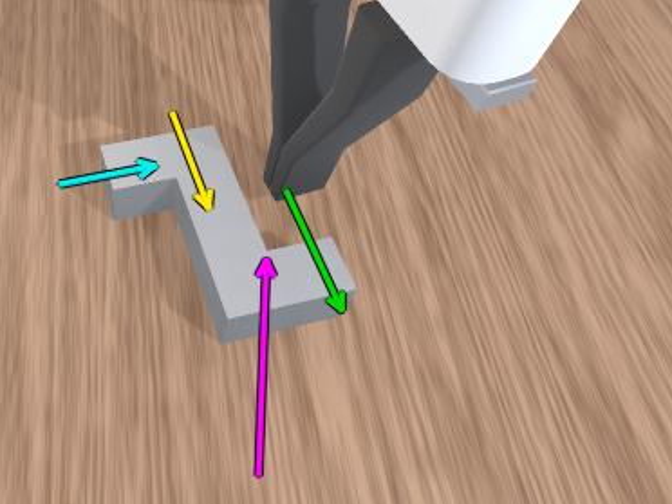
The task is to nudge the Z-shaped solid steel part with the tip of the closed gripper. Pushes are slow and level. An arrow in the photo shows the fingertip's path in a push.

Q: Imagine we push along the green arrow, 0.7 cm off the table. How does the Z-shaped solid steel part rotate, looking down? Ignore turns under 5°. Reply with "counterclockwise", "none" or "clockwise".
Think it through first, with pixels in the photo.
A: The push goes from (286, 191) to (341, 309).
In the photo, it goes mostly down.
The center of mass is at (216, 228). Projected to the push's height, it's at (215, 232).
The push's line passes right of the center of mass.
Pushing down, right of the center of mass, turns it clockwise.
Answer: clockwise
